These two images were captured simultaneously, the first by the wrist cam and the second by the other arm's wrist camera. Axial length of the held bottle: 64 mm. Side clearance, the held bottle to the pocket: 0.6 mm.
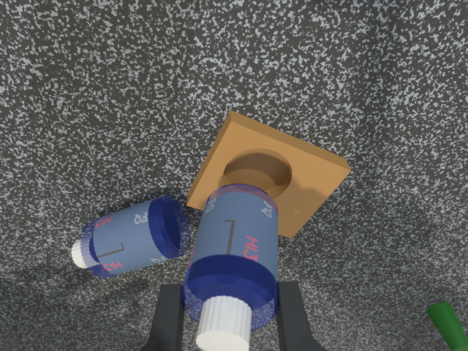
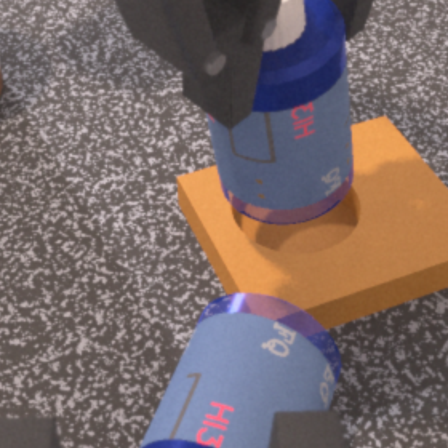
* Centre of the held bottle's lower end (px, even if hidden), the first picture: (241, 209)
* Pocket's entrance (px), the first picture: (257, 177)
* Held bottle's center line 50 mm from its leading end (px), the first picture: (227, 304)
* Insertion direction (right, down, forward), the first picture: [-0.03, -0.62, 0.78]
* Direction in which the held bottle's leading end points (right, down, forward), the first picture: [0.12, -0.60, 0.79]
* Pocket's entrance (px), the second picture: (295, 205)
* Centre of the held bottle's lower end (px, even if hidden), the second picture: (286, 176)
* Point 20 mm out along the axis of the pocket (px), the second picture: (297, 152)
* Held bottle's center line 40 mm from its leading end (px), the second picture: (271, 64)
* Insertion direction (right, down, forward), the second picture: [0.04, 0.79, 0.61]
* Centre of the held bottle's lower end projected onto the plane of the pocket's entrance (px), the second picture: (285, 229)
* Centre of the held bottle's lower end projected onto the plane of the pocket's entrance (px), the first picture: (239, 183)
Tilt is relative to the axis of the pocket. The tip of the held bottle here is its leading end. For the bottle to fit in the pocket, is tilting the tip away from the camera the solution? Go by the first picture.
No
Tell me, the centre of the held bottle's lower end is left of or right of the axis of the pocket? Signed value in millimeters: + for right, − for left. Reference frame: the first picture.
-9
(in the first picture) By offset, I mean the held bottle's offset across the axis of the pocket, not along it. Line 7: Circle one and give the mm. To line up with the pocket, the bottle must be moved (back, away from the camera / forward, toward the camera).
Forward, toward the camera, 3 mm
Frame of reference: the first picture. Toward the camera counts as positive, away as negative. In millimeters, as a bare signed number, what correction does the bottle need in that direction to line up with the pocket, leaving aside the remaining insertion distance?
3
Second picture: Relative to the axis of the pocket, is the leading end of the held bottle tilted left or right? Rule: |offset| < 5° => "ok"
Right
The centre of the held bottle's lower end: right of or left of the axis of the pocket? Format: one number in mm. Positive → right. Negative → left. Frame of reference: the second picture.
-3
